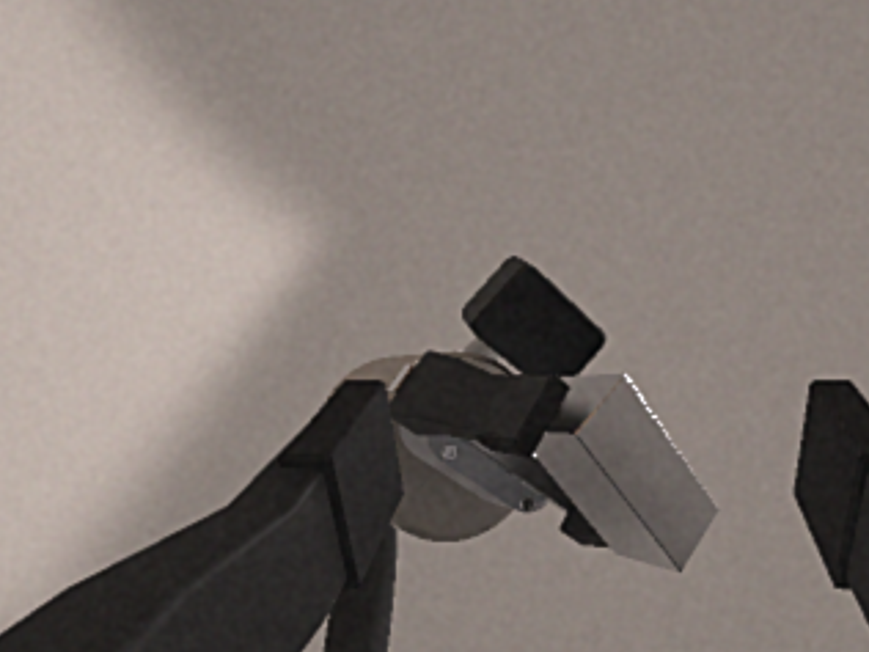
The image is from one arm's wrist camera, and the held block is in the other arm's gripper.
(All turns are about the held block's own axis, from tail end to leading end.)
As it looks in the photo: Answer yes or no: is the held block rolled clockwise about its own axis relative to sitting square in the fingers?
Yes
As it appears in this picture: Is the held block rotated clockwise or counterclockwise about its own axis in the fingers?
Clockwise
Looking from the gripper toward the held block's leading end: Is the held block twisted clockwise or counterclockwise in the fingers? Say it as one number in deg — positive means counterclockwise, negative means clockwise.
13
